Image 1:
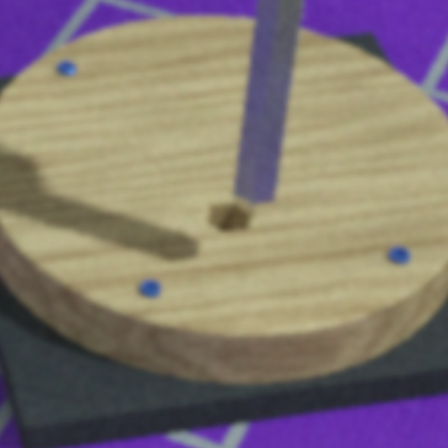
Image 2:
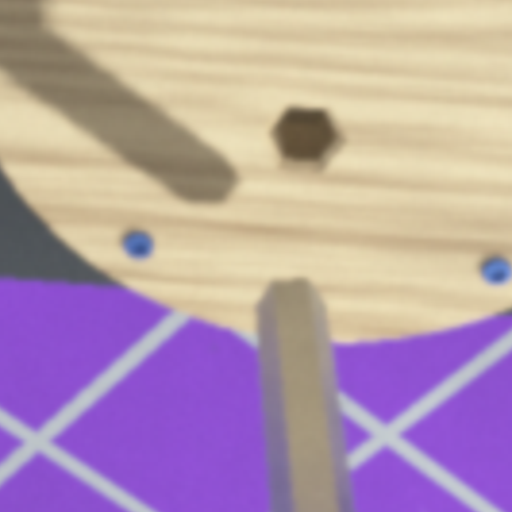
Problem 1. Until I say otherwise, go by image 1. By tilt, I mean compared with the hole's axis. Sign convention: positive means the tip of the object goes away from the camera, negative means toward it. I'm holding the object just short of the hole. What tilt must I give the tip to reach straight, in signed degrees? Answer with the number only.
5.4

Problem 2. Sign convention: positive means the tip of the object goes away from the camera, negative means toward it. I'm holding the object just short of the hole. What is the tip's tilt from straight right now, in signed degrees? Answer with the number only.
-5.4

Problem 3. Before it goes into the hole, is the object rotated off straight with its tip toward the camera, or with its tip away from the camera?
It's rotated with its tip toward the camera.

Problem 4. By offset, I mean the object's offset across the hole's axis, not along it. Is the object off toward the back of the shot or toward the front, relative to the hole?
Toward the front

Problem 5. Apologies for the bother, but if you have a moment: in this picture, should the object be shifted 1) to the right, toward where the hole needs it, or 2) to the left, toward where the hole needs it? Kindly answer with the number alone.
2

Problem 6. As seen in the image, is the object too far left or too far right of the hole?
Too far right
